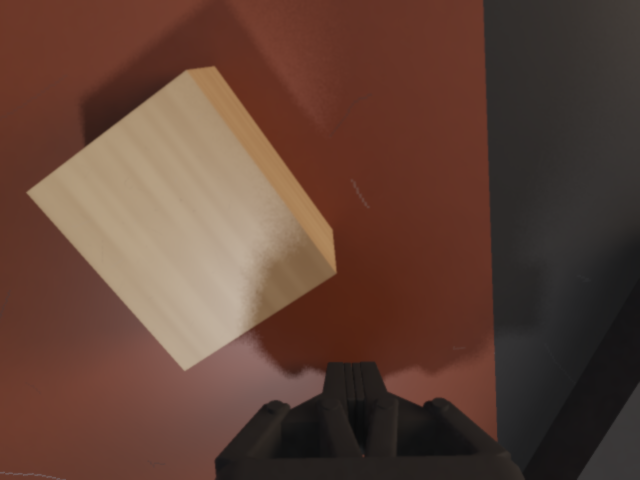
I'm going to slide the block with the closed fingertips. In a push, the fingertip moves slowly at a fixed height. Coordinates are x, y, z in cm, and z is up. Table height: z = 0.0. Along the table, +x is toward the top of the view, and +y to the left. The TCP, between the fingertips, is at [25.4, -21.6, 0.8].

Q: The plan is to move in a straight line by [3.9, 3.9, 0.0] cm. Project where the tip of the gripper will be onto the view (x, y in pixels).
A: [225, 280]

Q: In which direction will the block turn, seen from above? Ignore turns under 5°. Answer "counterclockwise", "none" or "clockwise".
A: clockwise
